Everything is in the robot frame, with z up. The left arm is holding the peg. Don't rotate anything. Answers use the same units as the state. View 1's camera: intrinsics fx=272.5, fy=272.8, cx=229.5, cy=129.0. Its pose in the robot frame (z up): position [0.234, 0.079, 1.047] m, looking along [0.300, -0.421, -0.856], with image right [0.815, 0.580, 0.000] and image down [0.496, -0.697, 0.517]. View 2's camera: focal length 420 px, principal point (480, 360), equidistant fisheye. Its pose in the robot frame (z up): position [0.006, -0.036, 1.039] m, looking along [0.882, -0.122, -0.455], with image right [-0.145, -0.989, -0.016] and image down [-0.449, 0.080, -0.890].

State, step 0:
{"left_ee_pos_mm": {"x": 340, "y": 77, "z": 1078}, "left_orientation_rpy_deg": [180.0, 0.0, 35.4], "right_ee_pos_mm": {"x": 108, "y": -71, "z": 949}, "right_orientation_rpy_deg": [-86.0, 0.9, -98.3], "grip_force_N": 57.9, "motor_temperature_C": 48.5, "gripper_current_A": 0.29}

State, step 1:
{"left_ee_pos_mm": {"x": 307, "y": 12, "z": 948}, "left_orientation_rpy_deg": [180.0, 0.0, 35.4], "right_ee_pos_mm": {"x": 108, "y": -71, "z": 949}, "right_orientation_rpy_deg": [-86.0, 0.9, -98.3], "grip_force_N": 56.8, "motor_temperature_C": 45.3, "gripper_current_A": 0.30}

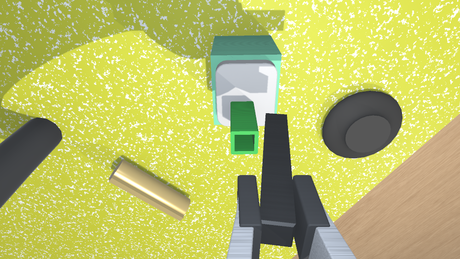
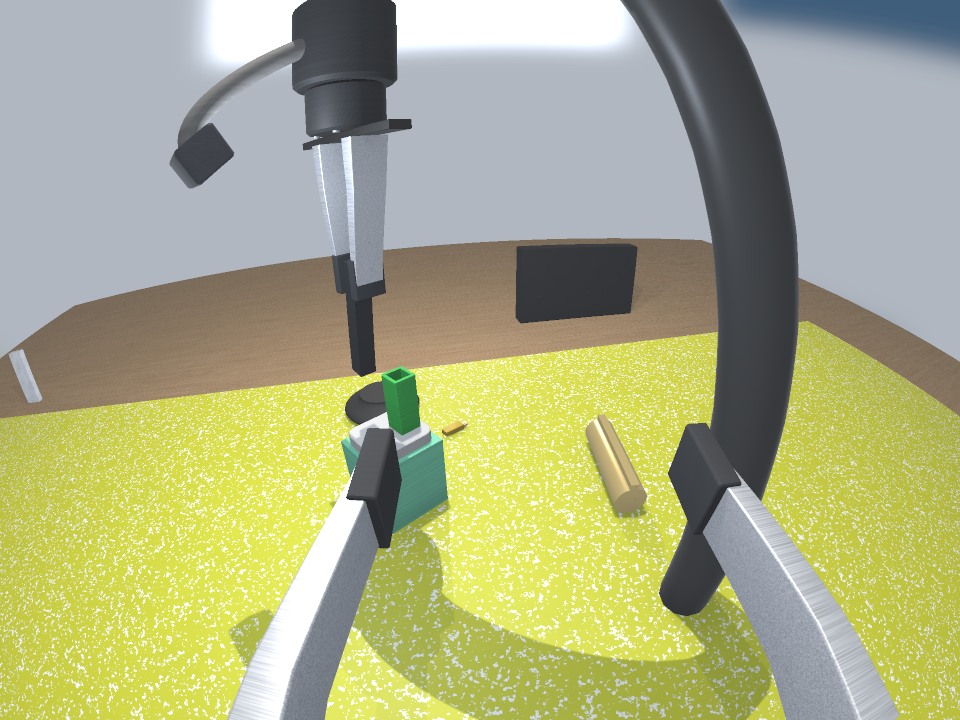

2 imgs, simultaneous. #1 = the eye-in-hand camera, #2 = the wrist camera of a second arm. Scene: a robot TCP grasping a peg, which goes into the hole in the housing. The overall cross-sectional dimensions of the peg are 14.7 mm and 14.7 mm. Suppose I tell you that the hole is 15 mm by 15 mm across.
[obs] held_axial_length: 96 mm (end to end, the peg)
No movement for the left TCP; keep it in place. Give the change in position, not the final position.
{"x": 0, "y": 0, "z": 0}
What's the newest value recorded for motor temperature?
45.3 C
